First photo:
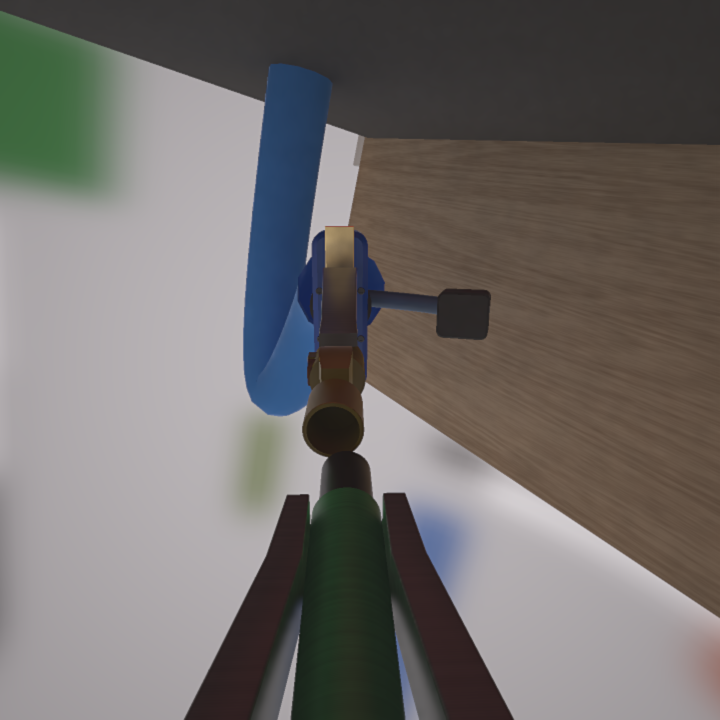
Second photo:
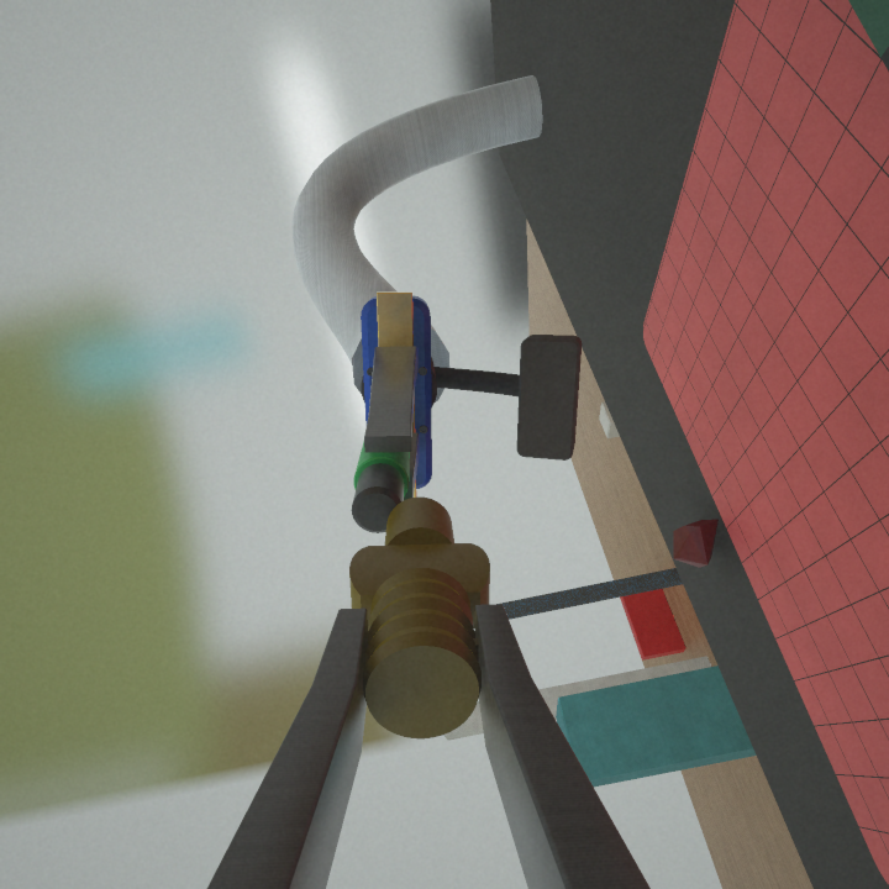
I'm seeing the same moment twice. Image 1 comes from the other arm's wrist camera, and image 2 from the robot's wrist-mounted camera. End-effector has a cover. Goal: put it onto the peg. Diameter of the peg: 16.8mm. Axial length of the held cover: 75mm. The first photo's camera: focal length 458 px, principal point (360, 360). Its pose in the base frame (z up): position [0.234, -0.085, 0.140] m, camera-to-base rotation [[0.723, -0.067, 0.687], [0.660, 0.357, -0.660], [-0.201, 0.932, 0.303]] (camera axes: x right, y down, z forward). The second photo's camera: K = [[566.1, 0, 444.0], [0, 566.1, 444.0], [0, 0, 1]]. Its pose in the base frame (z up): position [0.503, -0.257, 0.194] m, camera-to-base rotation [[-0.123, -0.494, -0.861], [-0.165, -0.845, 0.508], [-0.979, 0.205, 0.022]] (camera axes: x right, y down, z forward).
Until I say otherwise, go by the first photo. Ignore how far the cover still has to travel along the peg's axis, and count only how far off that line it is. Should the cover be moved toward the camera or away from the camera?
away from the camera
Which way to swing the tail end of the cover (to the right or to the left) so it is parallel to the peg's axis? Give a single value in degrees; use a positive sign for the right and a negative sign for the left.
-1
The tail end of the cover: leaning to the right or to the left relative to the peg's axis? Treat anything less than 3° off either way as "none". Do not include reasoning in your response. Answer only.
none
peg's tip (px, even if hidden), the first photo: (346, 470)
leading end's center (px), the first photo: (333, 431)
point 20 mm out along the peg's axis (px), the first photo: (345, 441)
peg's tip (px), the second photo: (377, 512)
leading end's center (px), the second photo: (419, 526)
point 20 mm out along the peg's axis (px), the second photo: (372, 542)
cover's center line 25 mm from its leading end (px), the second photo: (420, 566)
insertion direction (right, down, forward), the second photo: [-0.05, -0.32, 0.95]
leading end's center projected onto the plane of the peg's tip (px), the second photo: (419, 523)
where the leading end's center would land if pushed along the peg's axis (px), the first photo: (333, 434)
